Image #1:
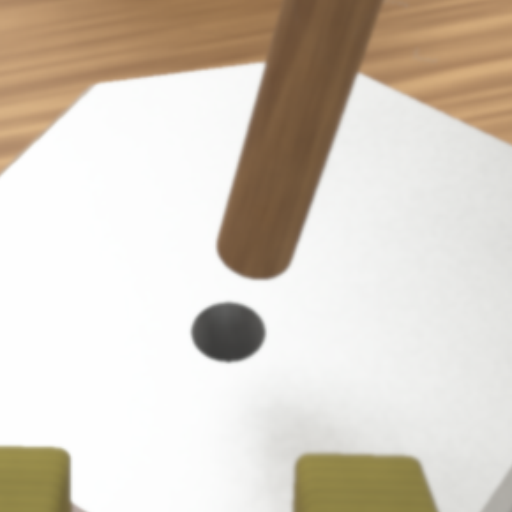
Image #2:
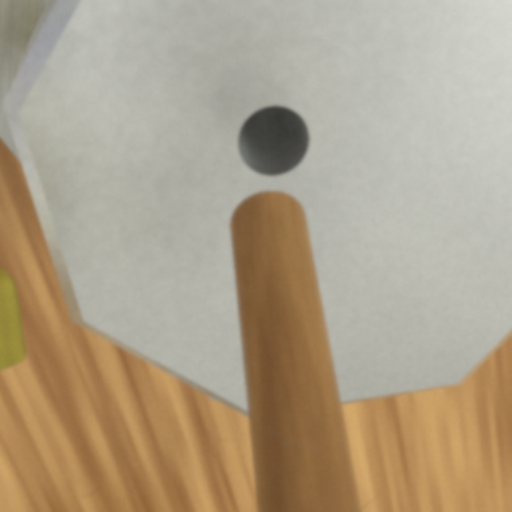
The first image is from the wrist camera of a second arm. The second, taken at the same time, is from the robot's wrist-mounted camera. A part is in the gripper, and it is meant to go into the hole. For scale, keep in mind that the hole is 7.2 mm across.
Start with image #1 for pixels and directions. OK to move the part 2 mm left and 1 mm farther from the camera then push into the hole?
No. Tilt the part's back end 10° left, pivoting on its leading end. Then make that move, and push it straight in.

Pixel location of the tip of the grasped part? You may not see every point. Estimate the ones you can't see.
[254, 249]

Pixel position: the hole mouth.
[228, 331]

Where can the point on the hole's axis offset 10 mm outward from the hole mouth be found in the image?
[228, 265]

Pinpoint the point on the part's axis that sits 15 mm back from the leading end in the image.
[293, 125]

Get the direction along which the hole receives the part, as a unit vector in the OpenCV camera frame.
[0.02, 0.58, 0.82]

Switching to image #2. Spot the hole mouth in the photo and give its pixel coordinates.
[273, 141]

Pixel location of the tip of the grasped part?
[267, 223]

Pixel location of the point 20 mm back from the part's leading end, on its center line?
[290, 380]

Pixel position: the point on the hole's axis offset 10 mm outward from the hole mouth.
[281, 181]

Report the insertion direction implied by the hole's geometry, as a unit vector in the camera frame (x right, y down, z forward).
[0.00, -0.61, 0.79]

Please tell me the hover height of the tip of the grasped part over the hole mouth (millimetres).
14

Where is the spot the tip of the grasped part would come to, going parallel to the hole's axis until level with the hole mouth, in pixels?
[258, 162]

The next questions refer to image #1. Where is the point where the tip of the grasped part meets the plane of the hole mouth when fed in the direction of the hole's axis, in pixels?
[251, 344]

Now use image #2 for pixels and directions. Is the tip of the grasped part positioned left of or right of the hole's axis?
Left

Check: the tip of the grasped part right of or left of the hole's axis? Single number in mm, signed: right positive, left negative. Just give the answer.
-2
